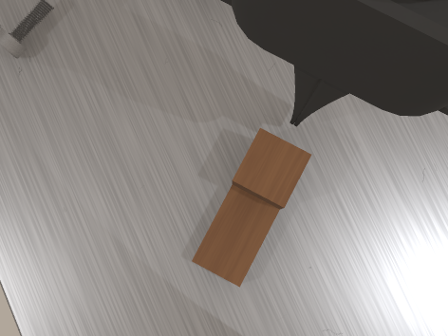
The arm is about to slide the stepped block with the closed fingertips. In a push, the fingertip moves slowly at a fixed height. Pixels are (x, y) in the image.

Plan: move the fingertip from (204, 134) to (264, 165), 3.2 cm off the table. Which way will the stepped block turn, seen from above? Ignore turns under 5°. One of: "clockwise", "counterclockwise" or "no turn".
clockwise
